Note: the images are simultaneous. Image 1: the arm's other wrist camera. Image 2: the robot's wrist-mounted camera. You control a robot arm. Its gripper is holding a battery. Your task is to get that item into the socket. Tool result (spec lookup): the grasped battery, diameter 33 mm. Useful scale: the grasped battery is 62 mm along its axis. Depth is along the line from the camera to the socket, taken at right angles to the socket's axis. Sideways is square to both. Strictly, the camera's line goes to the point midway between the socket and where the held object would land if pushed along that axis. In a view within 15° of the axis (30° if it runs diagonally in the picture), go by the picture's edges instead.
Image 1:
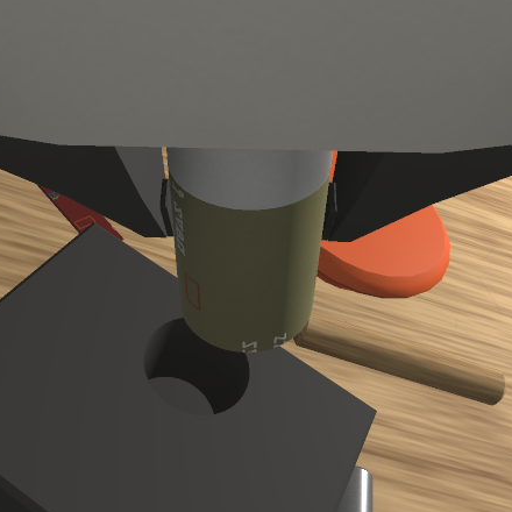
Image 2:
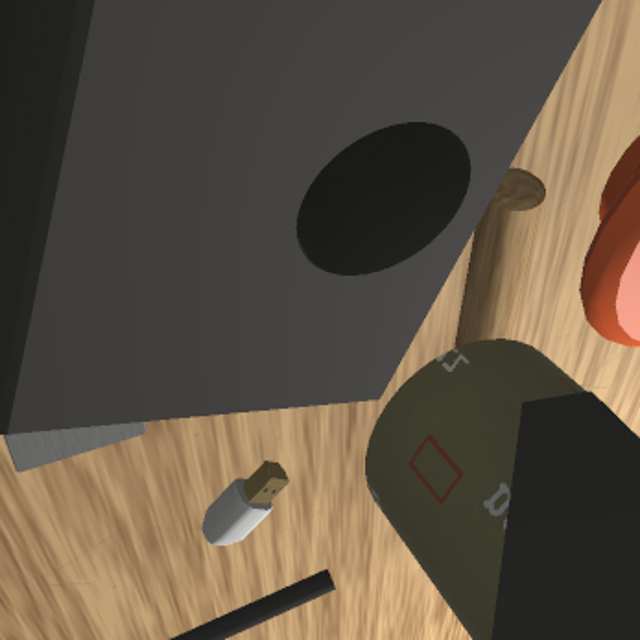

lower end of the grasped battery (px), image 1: (246, 298)
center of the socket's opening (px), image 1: (197, 363)
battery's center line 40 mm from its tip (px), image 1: (249, 170)
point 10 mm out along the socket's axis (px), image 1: (206, 346)
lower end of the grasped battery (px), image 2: (465, 435)
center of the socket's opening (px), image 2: (385, 203)
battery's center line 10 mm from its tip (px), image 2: (501, 475)
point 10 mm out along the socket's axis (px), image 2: (410, 240)
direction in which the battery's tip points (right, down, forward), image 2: [-0.38, -0.49, 0.79]
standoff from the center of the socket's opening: 48.8 mm
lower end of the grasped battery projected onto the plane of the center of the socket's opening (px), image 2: (333, 224)
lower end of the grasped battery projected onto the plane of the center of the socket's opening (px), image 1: (195, 392)
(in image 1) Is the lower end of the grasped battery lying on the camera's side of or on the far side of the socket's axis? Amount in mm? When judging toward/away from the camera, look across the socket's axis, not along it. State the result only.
camera's side, 9.4 mm
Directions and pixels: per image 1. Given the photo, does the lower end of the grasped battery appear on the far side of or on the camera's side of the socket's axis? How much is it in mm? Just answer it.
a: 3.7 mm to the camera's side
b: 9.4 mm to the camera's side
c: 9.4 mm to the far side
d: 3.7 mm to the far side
b
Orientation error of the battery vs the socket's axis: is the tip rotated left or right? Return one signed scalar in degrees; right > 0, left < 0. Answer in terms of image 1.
17
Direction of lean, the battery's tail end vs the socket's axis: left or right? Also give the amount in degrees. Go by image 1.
left, 17°
